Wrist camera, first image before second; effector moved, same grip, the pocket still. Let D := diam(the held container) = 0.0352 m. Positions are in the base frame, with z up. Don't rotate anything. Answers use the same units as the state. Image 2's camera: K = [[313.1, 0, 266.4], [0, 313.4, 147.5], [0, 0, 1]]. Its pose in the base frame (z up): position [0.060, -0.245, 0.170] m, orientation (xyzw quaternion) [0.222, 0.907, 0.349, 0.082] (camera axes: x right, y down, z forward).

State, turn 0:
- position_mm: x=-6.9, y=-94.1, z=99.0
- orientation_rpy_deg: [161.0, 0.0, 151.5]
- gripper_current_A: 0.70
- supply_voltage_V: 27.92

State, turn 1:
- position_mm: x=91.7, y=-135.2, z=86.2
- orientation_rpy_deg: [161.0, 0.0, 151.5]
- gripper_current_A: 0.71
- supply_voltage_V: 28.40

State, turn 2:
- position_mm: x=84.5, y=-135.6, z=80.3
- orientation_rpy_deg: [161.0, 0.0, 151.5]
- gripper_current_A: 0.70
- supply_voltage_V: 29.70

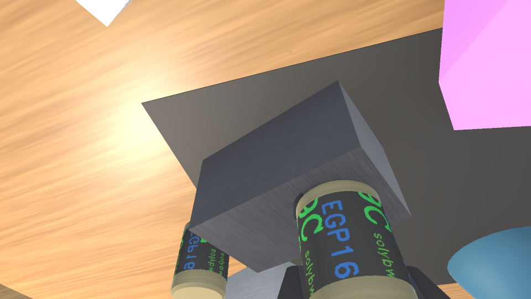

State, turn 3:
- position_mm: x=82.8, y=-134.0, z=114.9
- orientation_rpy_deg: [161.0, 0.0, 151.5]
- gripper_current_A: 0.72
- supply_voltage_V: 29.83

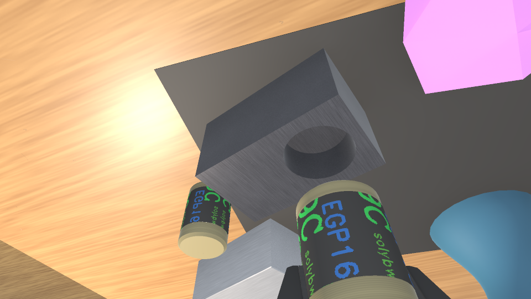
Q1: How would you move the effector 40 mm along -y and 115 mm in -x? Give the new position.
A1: x=-32.2, y=-174.0, z=114.9

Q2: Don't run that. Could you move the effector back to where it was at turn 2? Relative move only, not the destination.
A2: x=1.7, y=-1.6, z=-34.6
